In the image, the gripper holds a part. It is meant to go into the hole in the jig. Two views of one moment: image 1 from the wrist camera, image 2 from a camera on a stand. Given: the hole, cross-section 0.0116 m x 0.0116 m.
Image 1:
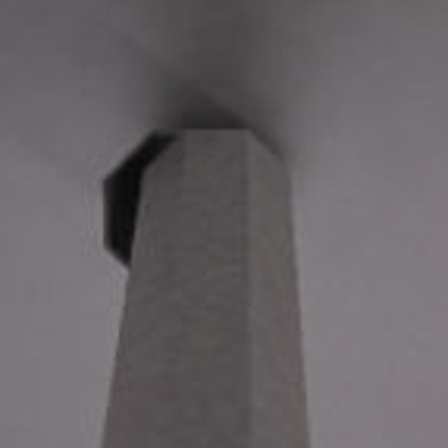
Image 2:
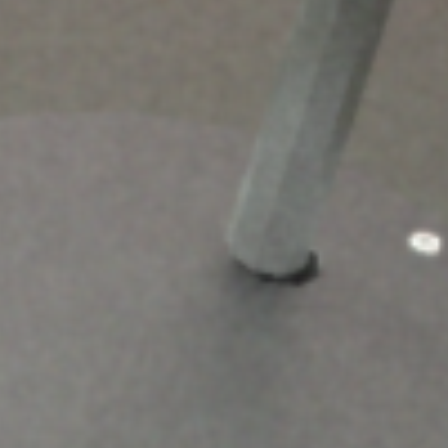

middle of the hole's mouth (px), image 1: (187, 213)
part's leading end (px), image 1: (216, 199)
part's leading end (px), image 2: (265, 249)
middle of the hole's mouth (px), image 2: (277, 255)
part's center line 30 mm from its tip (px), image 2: (327, 61)
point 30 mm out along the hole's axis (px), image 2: (334, 67)
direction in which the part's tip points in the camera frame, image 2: [-0.25, 0.85, 0.45]
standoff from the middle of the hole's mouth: 2 mm
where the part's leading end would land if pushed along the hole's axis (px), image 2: (262, 260)
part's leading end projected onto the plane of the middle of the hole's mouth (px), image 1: (216, 193)
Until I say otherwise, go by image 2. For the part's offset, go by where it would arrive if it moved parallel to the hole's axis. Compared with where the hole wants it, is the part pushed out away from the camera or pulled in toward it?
Pulled in
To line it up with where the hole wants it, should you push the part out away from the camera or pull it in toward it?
Push out
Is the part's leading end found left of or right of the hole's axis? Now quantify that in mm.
left, 2 mm
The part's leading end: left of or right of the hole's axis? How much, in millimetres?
left, 2 mm
